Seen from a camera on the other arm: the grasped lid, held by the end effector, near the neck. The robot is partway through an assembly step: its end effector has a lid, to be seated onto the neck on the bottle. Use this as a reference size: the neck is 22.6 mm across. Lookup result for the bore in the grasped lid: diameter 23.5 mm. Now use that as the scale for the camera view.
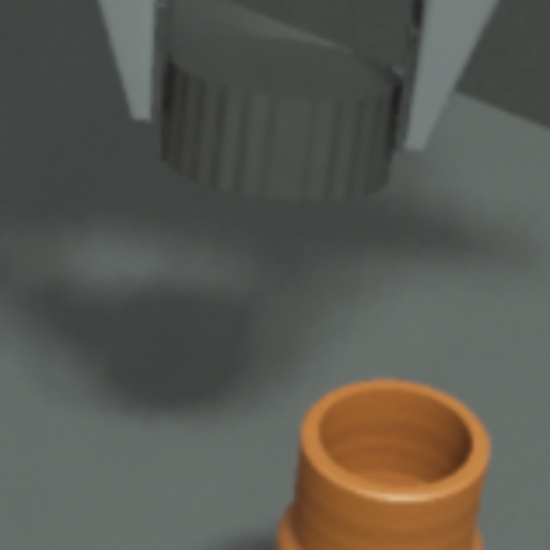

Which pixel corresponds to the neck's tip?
(395, 436)
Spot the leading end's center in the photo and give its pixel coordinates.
(274, 164)
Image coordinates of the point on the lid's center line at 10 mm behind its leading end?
(283, 85)
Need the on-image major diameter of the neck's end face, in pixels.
182 px
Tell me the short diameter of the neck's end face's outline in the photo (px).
113 px
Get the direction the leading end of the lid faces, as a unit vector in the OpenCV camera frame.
[-0.10, 0.87, 0.49]
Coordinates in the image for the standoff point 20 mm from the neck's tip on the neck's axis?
(415, 298)
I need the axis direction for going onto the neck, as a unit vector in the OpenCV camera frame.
[-0.05, 0.69, 0.72]
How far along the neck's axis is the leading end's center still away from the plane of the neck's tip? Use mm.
12.8 mm
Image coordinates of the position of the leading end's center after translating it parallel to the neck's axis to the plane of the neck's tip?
(266, 250)
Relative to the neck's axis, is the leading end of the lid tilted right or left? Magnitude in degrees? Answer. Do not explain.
left, 1 degree
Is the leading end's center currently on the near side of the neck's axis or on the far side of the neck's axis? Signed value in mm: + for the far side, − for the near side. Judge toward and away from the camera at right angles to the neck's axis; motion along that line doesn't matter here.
+35.5
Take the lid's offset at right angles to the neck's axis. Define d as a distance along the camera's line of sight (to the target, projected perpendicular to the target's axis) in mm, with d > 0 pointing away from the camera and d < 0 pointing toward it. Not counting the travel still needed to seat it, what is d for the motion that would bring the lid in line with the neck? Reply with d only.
-35.5
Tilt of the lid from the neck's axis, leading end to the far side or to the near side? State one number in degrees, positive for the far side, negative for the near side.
-16
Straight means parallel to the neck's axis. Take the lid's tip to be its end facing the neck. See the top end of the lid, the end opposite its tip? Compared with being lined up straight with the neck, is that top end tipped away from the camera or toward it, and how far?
Away from the camera, 16 degrees.
